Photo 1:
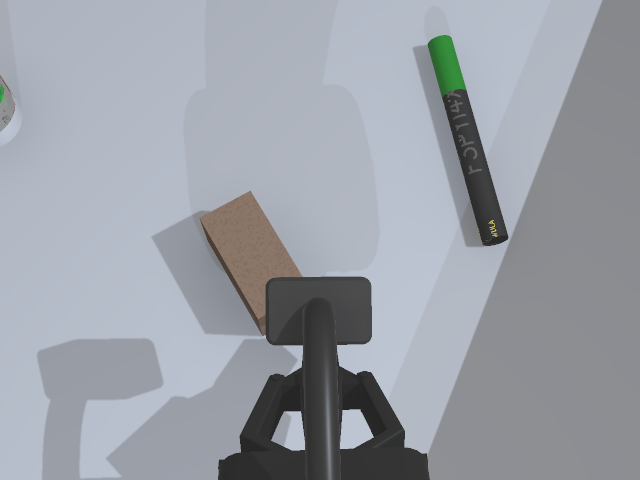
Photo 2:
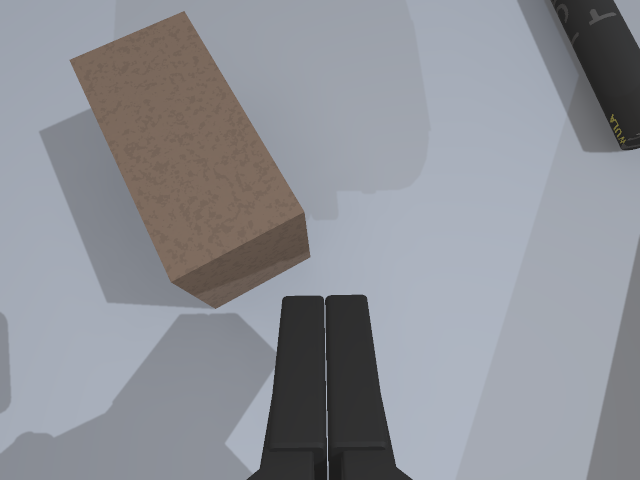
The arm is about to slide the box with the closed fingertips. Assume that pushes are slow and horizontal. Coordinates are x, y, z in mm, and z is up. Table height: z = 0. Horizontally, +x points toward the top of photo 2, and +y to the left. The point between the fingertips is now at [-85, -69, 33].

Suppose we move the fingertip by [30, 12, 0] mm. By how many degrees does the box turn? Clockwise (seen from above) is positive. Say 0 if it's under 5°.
-6
